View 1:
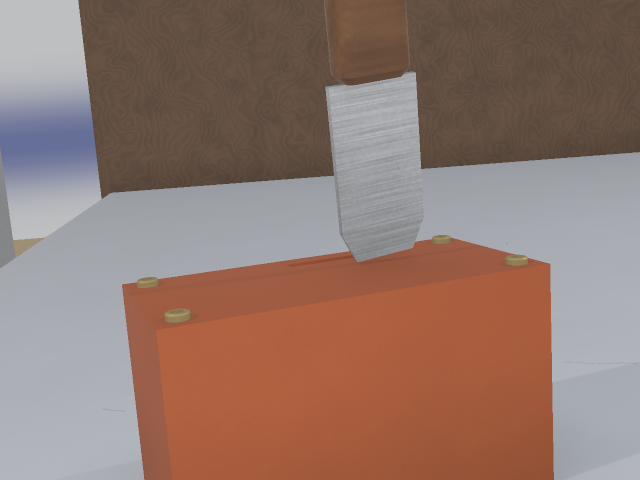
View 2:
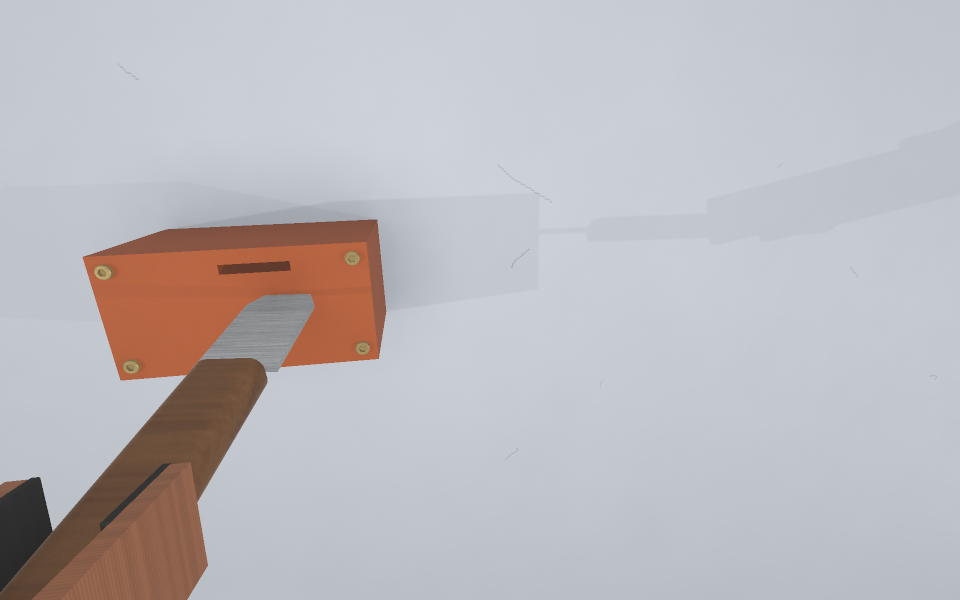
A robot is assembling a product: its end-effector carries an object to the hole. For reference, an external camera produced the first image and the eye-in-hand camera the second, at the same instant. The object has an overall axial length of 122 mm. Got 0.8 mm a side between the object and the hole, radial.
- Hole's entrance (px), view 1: x=331, y=259
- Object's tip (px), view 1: x=384, y=254
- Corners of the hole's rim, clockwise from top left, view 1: x=286, y=264, x=370, y=252, x=376, y=254, x=290, y=267
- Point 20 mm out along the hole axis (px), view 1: x=326, y=184
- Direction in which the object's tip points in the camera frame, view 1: [0.10, 0.93, 0.36]
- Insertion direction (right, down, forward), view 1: [0.07, 0.98, 0.18]
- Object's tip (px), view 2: x=288, y=295
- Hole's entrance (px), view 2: x=254, y=267
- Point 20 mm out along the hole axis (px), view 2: x=233, y=283
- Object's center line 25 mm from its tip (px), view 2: x=262, y=332
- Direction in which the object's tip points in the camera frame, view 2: [-0.04, -0.47, 0.88]
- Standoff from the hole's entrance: 1.6 mm
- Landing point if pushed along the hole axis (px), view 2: x=289, y=294
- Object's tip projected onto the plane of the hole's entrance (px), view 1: x=385, y=260

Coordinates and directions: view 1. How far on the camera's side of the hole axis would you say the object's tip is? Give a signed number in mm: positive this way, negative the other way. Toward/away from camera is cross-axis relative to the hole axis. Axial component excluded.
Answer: 5.5

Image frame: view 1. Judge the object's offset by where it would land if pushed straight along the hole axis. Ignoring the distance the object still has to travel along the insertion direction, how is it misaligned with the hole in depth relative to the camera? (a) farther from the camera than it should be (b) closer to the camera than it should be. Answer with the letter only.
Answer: b

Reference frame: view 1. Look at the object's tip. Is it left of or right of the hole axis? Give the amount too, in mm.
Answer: 13.8 mm right

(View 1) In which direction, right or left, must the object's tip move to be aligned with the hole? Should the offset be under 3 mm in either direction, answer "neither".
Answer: Left

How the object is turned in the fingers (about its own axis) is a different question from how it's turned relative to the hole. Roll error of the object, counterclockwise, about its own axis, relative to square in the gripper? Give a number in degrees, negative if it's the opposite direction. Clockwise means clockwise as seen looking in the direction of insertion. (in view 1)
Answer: 0

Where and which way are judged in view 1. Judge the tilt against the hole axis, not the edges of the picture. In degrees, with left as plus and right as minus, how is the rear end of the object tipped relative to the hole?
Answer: +2°

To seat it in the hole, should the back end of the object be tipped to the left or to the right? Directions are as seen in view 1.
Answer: right

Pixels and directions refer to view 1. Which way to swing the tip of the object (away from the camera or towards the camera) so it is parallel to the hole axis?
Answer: Towards

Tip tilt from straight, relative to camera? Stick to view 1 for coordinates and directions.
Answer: 11° away from the camera.
